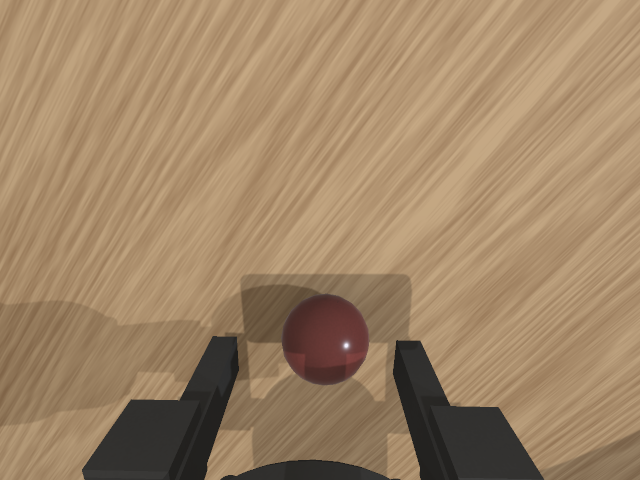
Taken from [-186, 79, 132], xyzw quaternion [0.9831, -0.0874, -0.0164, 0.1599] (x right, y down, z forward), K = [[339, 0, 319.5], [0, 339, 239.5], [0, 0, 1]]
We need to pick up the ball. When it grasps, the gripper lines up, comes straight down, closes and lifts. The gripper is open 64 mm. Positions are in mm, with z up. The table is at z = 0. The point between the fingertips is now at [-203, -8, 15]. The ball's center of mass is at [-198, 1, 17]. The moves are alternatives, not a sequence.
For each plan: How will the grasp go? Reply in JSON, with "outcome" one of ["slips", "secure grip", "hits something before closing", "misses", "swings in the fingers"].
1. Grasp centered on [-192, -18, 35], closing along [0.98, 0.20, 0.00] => {"outcome": "misses"}
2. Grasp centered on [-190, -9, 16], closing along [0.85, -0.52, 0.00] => {"outcome": "secure grip"}
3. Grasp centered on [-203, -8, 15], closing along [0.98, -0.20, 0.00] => {"outcome": "secure grip"}
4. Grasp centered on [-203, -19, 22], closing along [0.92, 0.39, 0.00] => {"outcome": "slips"}
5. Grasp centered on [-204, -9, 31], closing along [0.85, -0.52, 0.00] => {"outcome": "slips"}
